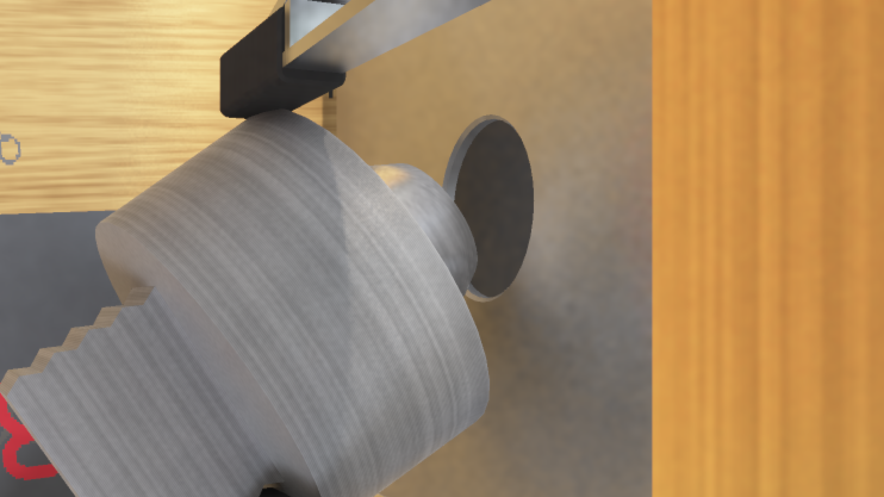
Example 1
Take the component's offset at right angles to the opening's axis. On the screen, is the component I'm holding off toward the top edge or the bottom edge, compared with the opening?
bottom
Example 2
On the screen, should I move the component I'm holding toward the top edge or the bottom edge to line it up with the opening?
top
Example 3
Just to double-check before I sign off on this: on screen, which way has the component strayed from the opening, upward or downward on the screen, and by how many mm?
Downward, 2 mm
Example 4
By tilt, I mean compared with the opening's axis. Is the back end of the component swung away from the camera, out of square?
No
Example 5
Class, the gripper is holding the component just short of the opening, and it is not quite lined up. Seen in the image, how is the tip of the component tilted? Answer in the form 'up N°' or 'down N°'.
up 33.6°
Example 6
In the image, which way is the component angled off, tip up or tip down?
Tip up
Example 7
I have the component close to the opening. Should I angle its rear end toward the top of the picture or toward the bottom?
Top
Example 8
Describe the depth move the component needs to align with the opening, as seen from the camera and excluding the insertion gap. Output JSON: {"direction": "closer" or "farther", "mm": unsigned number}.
{"direction": "closer", "mm": 2}
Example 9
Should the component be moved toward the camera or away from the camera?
toward the camera
